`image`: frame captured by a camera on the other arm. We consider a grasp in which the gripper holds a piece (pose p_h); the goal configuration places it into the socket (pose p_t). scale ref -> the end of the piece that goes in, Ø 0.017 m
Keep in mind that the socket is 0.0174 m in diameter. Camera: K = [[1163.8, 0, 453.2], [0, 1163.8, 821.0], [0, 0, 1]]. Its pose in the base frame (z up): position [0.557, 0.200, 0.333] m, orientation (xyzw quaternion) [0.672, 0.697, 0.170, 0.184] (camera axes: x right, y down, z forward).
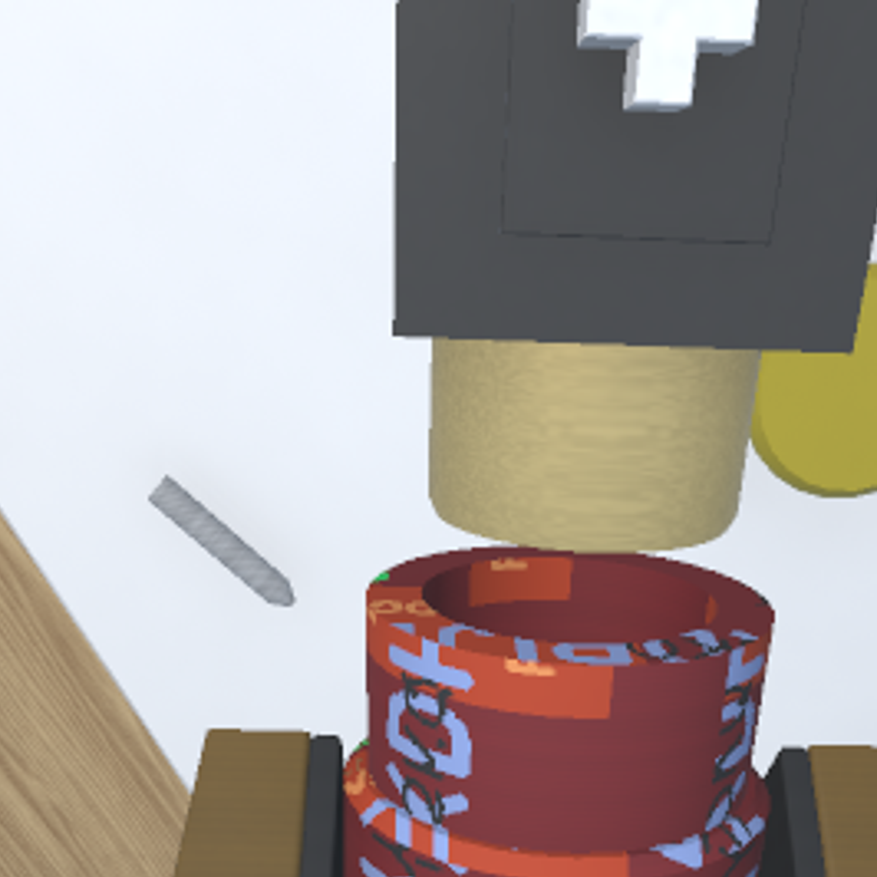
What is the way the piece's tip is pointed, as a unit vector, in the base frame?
[1.00, -0.01, 0.02]
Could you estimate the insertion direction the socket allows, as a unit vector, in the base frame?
[1.00, 0.00, 0.02]
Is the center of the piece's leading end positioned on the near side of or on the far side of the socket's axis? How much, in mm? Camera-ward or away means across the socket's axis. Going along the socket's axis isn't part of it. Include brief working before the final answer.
Tip at (580, 514), socket at (568, 596)
Gap along the axis ≈ 5.2 mm
Pushed straight in, it lands at (573, 605)
Its miss has a component of 9.0 px to the near side
Scale that way ≈ 4.98 px/mm
Offset = 9.0 / 4.98 = 1.8 mm
Answer: near side, 1.8 mm
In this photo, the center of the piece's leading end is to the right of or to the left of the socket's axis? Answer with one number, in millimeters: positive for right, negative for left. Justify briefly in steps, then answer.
Tip at (580, 514), socket at (568, 596)
Gap along the axis ≈ 5.2 mm
Pushed straight in, it lands at (573, 605)
Its miss has a component of 5.6 px right
Scale that way ≈ 17.18 px/mm
Offset = 5.6 / 17.18 = 0.3 mm
Answer: +0.3
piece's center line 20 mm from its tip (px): (616, 91)
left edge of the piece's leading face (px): (436, 505)
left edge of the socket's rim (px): (422, 587)
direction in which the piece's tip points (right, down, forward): [-0.04, 0.88, 0.47]
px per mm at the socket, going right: 17.0
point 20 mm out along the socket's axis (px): (597, 214)
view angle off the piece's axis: 77 deg
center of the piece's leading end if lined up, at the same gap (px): (575, 506)
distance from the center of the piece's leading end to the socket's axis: 1.8 mm
